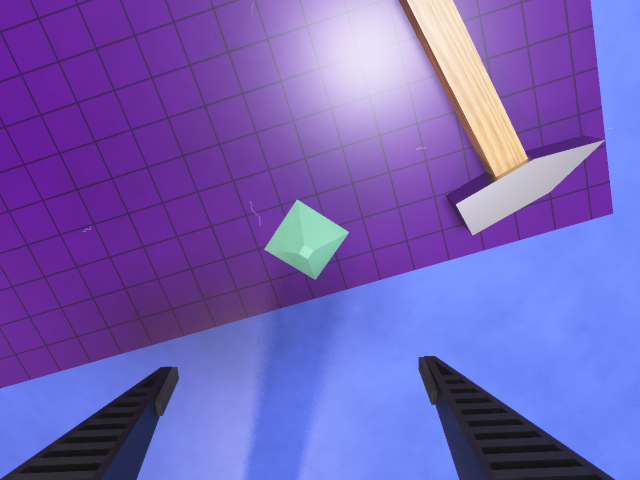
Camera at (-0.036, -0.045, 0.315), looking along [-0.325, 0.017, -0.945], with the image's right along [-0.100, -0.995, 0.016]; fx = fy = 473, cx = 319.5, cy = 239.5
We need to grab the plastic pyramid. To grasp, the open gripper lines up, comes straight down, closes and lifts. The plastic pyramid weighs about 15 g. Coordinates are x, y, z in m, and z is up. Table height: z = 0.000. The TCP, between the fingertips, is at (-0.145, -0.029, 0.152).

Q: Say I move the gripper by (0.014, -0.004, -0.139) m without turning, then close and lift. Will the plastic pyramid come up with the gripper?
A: No

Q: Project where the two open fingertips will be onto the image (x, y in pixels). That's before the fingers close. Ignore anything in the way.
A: (235, 231) and (378, 225)

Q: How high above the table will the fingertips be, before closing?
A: 0.013 m

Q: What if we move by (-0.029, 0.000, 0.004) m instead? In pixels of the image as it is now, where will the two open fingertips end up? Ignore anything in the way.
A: (189, 437) and (422, 428)

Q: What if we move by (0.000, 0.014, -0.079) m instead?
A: (191, 291) and (363, 284)

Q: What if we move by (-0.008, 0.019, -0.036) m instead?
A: (163, 346) and (363, 338)
